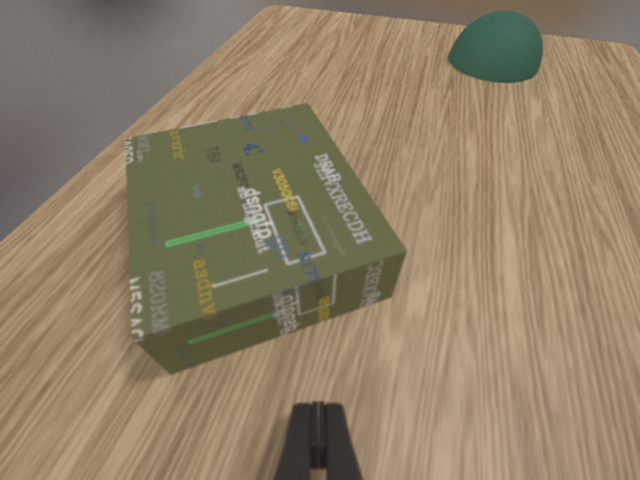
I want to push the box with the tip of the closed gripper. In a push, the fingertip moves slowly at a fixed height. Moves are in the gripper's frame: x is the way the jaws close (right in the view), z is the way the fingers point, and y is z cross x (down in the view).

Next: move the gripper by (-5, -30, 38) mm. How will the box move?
It slides, and turns counterclockwise by about 5° (seen from above).

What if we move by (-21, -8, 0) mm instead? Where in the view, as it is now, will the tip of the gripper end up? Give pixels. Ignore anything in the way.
(248, 390)

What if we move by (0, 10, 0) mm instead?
(318, 437)
